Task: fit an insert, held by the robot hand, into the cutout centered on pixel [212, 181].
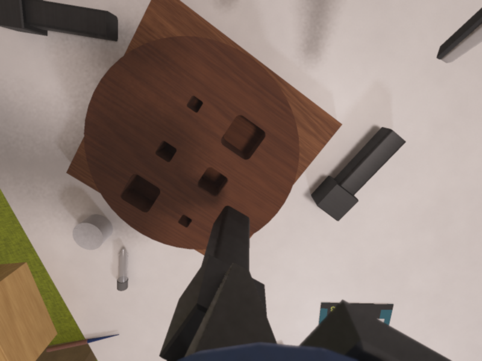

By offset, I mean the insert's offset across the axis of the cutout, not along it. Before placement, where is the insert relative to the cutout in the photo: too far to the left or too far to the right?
It's too far to the right.

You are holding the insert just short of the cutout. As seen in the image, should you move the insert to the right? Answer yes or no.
No

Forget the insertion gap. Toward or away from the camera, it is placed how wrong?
Too far away from the camera

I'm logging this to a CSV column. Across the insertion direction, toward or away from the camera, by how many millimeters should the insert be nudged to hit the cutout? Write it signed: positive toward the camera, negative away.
4.9

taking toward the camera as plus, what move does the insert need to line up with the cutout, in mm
+4.9 mm
